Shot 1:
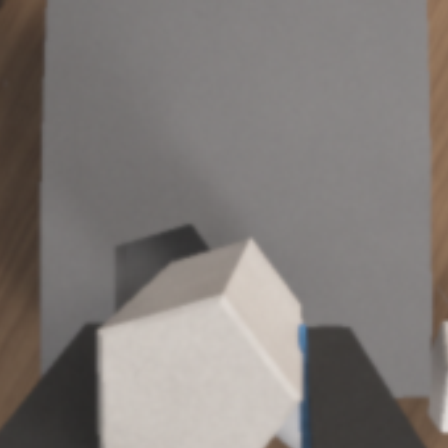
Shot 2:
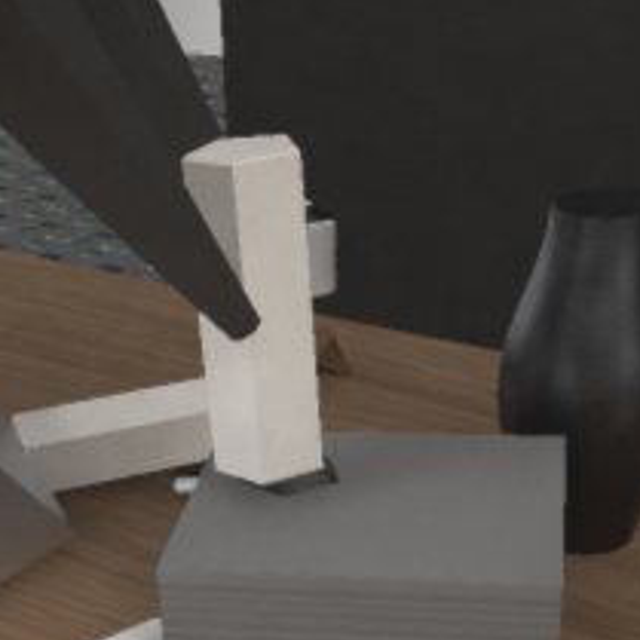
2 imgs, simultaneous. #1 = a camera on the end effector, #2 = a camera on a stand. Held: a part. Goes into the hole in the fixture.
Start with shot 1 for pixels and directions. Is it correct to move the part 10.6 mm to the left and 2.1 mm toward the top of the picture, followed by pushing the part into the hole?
Not yet. Tilt the part's rear end 3 deg toward the top of the picture, pivoting on its tip. Then make that move, and slide it straight in.
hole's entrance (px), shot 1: [169, 287]
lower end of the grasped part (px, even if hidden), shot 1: [229, 304]
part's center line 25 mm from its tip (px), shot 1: [217, 331]
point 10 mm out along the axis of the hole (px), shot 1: [163, 293]
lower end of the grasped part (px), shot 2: [271, 464]
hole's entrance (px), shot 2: [290, 473]
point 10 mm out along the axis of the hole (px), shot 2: [288, 430]
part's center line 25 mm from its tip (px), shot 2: [261, 349]
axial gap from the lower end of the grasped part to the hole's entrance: 7.0 mm
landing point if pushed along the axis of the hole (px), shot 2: [273, 494]
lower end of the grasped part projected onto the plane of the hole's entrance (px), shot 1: [230, 300]
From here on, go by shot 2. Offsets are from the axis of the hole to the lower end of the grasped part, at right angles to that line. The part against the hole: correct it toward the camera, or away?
away
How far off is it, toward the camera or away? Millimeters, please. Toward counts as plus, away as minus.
+10.1 mm
